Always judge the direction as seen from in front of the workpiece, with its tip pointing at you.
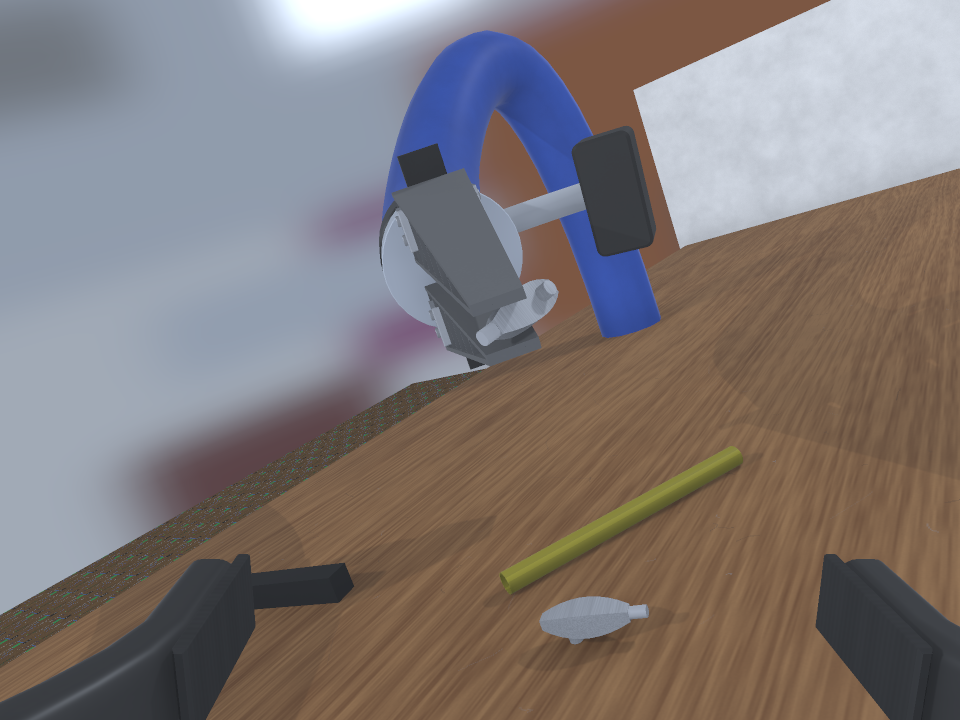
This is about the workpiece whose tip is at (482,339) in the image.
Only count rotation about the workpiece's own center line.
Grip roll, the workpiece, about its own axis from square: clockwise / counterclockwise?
Counterclockwise
